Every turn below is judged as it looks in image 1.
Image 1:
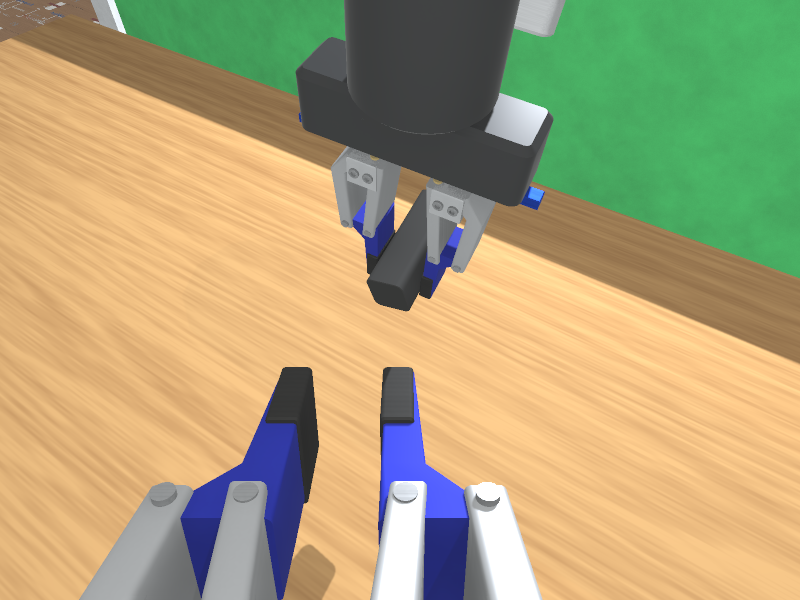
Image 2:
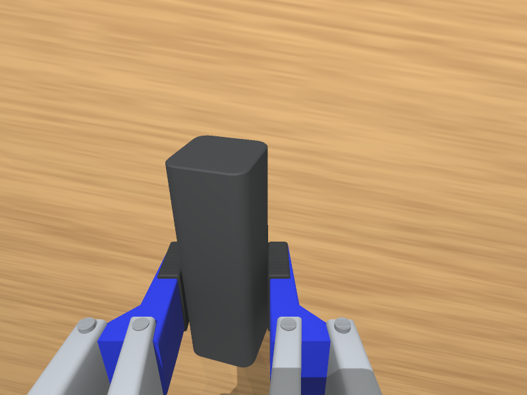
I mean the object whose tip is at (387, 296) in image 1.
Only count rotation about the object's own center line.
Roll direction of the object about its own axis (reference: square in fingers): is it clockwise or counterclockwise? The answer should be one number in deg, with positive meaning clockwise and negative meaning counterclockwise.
-16.8
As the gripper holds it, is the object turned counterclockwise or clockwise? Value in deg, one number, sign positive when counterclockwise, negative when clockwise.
16.8
